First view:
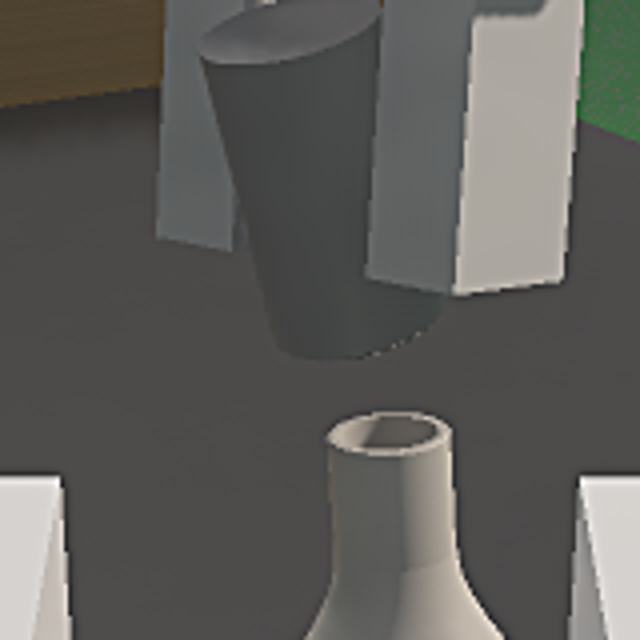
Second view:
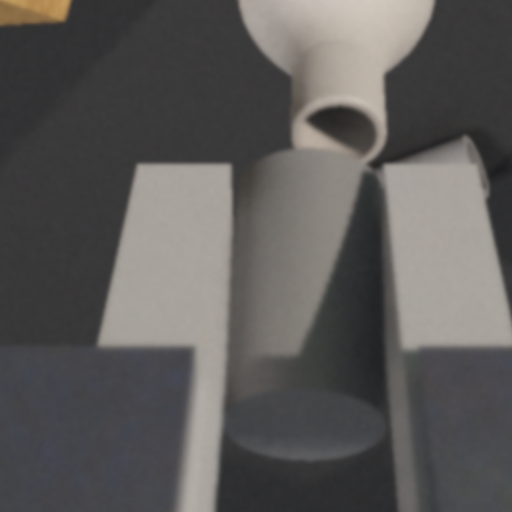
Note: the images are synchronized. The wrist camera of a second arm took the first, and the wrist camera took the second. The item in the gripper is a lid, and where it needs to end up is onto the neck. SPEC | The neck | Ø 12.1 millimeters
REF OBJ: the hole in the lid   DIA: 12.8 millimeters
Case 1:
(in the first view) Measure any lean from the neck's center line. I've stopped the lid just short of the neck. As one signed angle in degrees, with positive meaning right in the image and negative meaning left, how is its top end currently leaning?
-9°

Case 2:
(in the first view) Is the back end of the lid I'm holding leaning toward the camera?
Yes.

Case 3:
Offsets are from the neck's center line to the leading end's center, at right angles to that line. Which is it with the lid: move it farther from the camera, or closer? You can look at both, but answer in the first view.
Move it closer to the camera, 2.7 mm.

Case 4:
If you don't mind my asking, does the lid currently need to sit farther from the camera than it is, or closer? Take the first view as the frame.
closer

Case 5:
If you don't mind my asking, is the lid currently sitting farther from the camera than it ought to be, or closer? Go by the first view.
farther

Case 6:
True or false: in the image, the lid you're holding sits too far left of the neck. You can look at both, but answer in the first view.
True
